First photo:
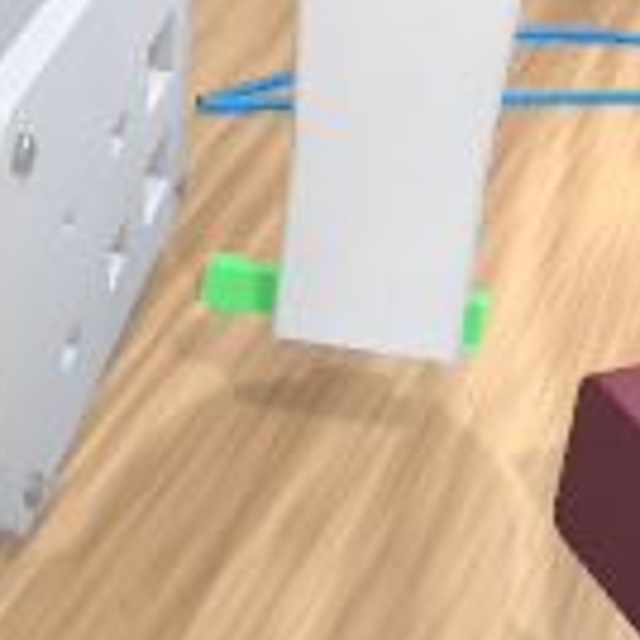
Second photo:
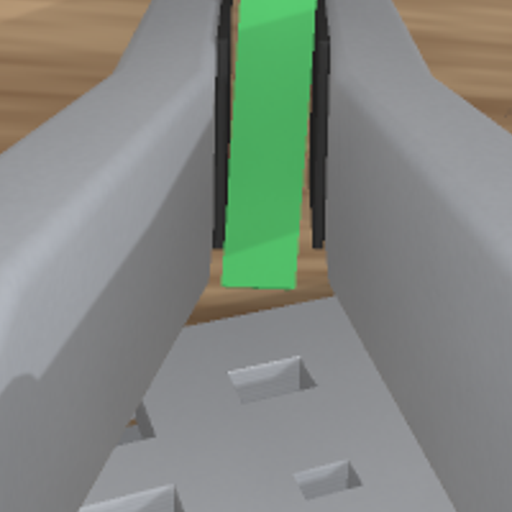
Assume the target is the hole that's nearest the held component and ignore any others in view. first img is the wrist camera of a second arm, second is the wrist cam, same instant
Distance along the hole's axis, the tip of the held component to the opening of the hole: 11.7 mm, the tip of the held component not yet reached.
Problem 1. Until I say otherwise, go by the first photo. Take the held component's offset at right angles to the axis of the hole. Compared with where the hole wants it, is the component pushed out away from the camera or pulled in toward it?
Pushed out
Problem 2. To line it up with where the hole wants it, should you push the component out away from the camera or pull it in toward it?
Pull in
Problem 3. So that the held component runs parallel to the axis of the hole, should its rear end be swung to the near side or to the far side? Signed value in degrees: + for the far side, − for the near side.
2.5
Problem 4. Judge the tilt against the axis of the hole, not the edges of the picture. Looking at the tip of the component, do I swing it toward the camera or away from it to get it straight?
Toward
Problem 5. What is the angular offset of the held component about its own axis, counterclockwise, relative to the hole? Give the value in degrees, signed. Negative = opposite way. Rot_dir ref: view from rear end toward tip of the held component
-19.4
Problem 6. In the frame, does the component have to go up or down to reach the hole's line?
It has to go up in the frame.
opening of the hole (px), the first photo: (118, 253)
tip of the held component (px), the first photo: (205, 276)
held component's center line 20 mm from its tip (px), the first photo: (353, 299)
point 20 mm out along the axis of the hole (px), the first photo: (266, 274)
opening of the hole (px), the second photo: (272, 379)
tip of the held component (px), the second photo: (258, 278)
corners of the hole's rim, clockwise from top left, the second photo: (228, 372), (299, 356), (317, 385), (243, 403)
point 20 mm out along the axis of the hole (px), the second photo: (276, 221)
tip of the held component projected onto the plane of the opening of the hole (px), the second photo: (256, 369)
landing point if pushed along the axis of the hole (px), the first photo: (120, 264)
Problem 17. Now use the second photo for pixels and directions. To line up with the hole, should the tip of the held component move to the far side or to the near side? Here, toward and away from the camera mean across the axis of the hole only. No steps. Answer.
near side
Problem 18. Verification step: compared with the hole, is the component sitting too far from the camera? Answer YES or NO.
YES
